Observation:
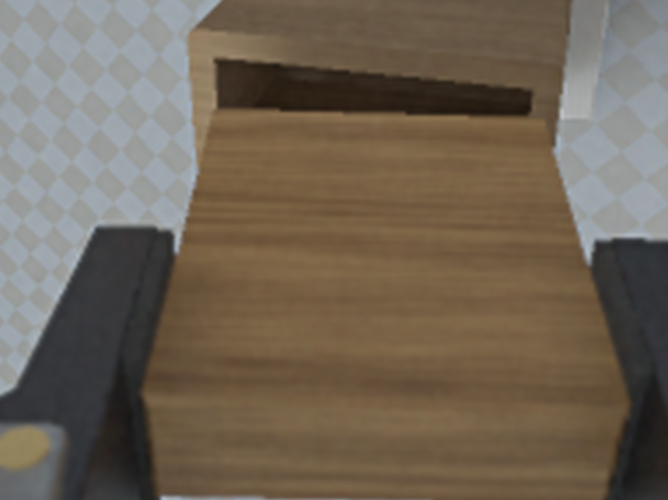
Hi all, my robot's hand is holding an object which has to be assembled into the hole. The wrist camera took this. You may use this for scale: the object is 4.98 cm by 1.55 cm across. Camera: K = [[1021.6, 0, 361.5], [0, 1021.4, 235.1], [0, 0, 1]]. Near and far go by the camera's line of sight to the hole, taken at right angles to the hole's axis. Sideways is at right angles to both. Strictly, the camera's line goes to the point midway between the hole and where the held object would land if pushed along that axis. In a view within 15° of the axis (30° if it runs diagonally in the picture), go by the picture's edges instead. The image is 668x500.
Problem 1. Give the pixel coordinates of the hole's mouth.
(368, 123)

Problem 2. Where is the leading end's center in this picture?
(376, 155)

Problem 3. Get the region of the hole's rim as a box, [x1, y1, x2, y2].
[213, 57, 533, 188]

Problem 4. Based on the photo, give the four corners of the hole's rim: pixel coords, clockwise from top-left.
(213, 57), (533, 89), (521, 188), (219, 153)

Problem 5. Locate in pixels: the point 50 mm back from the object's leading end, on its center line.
(382, 376)

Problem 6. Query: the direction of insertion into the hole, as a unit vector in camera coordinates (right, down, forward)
[0.21, -0.51, 0.83]

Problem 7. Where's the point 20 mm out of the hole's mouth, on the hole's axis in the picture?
(341, 180)

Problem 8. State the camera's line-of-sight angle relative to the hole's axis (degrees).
28°

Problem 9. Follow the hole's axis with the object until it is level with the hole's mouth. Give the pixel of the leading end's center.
(389, 126)

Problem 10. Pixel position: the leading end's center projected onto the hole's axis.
(354, 151)

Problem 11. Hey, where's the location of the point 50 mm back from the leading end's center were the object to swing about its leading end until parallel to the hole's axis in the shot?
(292, 350)

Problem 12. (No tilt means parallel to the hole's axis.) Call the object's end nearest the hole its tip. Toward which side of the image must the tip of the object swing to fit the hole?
Right
